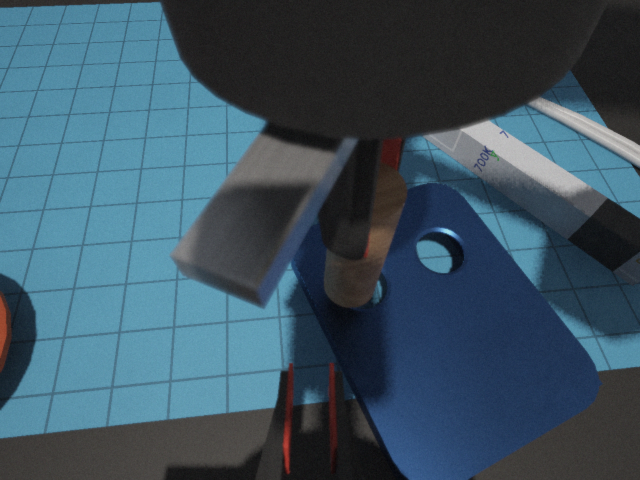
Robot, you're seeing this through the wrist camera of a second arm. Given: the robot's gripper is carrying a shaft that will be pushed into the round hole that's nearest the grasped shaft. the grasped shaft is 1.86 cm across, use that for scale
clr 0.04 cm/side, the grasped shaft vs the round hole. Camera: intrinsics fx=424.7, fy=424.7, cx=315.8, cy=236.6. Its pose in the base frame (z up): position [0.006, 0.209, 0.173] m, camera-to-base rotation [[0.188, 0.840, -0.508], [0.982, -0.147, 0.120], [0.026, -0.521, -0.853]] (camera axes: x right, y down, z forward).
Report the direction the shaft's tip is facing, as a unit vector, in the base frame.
[0.00, 0.00, -1.00]
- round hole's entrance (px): (362, 284)
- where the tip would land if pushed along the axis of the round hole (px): (347, 293)
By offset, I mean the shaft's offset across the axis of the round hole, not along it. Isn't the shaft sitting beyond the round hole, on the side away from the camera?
No
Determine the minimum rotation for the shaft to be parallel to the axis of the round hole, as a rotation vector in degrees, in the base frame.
[0, 0, 0]
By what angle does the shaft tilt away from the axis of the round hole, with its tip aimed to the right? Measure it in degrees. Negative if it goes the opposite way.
0.0
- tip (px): (349, 283)
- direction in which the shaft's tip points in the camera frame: [-0.03, 0.52, 0.85]
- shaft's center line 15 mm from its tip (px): (353, 264)
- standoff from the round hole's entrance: 9 mm
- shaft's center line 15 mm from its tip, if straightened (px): (353, 264)
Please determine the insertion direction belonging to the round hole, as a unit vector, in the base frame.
[0.00, 0.00, -1.00]
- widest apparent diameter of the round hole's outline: 51 px
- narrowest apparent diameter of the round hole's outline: 45 px
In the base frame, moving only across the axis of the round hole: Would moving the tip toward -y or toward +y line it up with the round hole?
+y
